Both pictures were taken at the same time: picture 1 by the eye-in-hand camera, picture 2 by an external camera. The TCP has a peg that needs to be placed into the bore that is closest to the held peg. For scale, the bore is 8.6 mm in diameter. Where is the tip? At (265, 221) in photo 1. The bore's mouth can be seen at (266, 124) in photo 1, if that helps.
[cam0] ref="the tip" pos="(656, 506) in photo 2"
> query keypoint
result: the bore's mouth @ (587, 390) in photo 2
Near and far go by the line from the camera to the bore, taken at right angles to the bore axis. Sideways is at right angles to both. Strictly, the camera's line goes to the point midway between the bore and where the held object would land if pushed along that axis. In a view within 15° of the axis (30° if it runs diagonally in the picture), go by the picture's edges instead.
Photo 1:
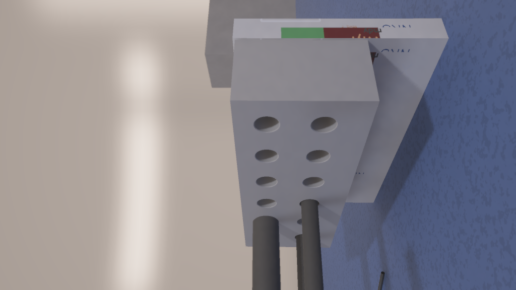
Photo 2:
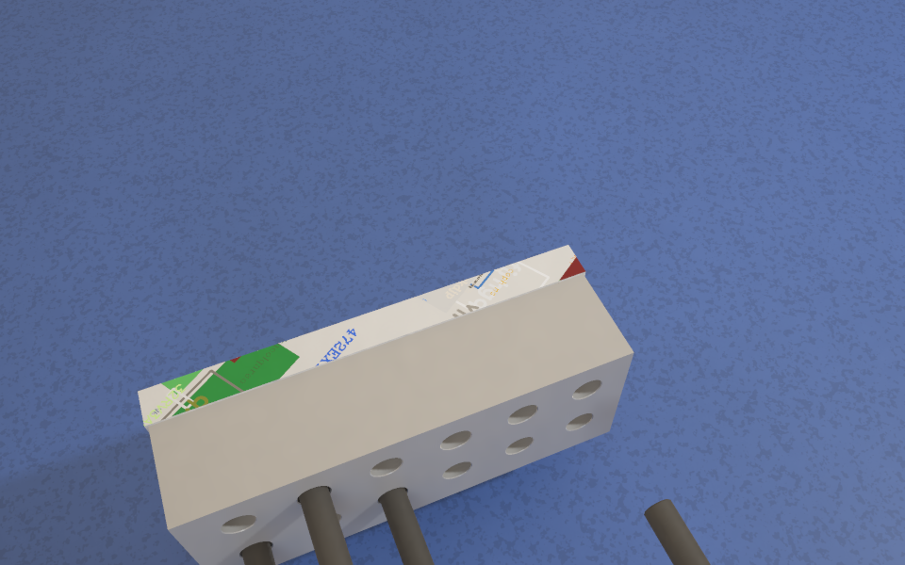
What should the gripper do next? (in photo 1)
It's lined up and straight, so push it straight in.
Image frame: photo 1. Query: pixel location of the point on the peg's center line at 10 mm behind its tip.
(266, 254)
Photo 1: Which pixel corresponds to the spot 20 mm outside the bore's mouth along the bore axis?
(266, 175)
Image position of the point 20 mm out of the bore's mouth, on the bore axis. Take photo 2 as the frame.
(624, 452)
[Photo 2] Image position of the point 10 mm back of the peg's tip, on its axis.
(679, 543)
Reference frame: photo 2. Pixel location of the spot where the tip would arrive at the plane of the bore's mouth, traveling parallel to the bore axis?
(588, 389)
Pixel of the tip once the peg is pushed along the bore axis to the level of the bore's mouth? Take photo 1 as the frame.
(266, 124)
